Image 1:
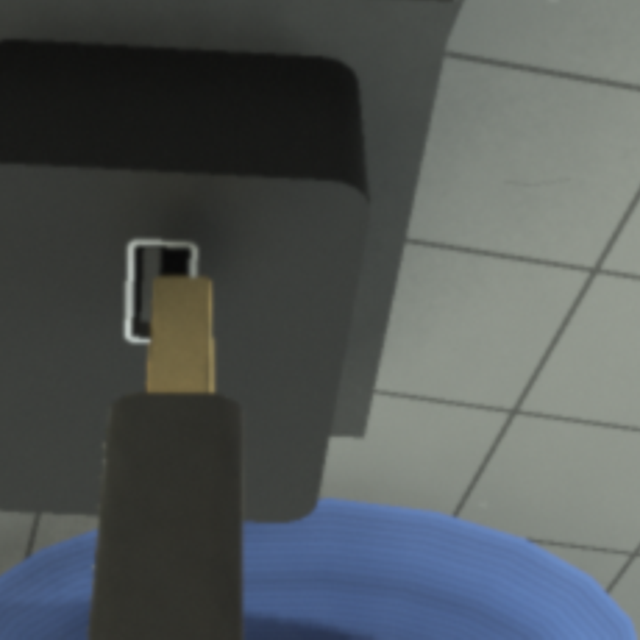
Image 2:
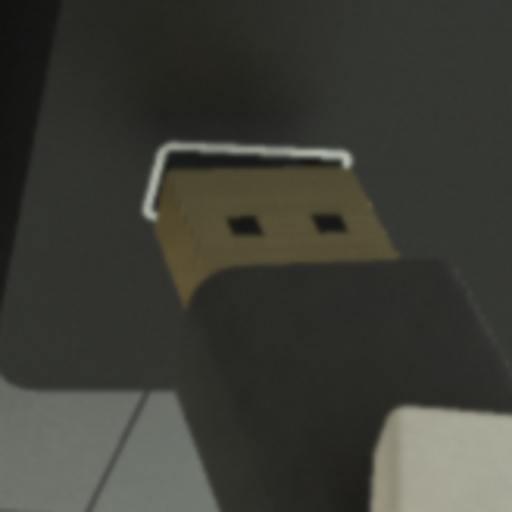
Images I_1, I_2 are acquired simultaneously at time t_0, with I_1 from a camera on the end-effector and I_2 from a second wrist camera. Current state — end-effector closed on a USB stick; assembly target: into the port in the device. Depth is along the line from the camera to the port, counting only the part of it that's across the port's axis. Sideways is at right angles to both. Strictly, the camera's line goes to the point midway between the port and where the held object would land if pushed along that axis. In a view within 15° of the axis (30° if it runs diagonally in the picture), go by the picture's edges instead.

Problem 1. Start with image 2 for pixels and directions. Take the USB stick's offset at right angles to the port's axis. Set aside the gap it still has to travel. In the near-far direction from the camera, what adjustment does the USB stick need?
Move it farther from the camera.
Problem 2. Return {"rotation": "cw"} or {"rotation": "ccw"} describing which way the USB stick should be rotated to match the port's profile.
{"rotation": "cw"}
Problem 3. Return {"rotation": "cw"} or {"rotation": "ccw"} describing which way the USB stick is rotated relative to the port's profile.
{"rotation": "ccw"}
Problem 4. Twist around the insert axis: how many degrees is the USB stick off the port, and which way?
4°, counterclockwise
